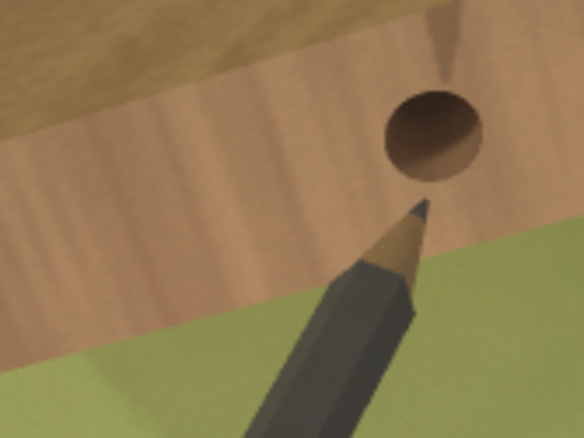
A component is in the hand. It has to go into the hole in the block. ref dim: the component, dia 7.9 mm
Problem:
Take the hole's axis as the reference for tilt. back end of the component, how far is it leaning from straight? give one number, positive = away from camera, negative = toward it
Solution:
+5°
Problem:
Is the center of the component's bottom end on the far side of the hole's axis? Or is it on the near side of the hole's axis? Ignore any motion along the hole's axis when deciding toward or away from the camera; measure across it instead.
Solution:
Far side
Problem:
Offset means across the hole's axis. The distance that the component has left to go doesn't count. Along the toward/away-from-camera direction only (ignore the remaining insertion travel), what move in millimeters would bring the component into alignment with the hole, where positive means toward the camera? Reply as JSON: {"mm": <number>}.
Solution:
{"mm": 3.0}
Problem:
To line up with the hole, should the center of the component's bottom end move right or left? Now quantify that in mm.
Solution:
0.9 mm right
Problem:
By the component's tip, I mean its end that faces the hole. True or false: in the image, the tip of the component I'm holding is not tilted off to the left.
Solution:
True
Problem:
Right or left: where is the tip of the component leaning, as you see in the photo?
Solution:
right
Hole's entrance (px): x=433, y=137
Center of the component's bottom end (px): x=425, y=202
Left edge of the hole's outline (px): x=384, y=141
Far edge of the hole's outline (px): x=434, y=181
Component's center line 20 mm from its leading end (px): x=351, y=337
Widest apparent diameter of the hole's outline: 100 px
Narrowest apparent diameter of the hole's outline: 90 px
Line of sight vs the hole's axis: 27°
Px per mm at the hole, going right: 11.1
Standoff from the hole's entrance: 6.3 mm
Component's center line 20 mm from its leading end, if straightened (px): x=428, y=322
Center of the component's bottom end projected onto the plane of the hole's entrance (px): x=424, y=167
